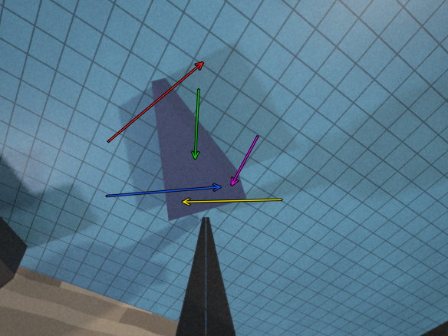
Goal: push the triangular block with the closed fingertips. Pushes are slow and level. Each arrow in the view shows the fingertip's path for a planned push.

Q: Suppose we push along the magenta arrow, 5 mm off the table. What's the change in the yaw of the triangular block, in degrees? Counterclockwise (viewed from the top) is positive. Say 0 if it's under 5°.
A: -21
